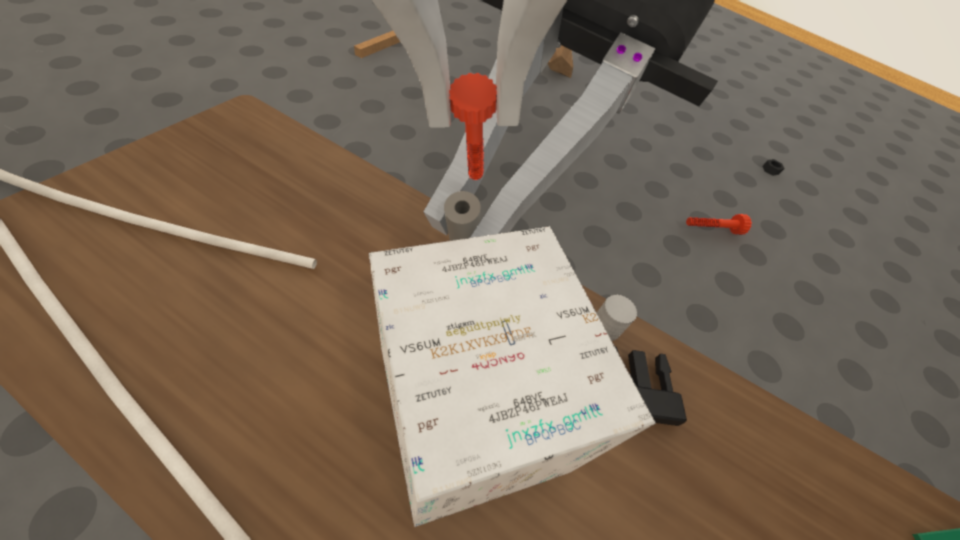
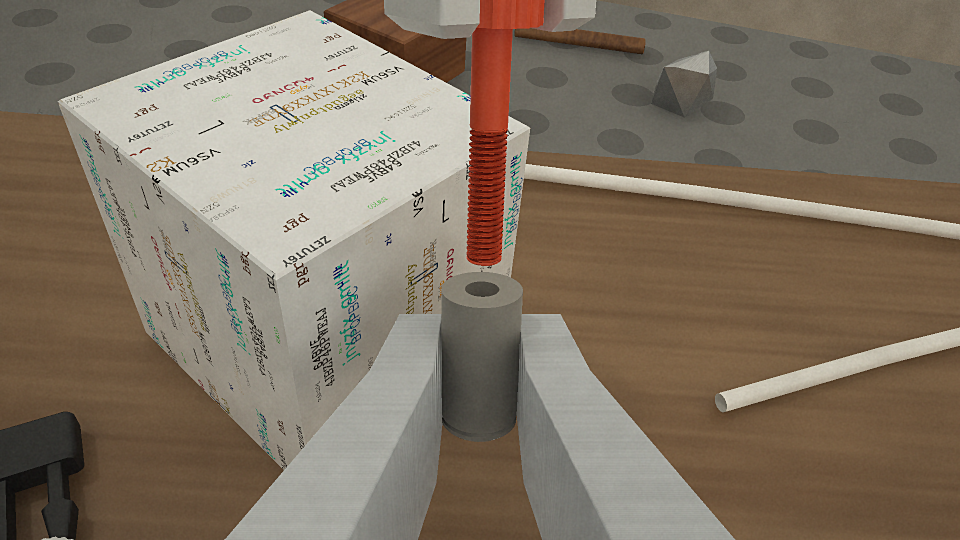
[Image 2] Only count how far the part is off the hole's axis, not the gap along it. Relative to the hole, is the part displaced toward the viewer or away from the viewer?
Toward the viewer
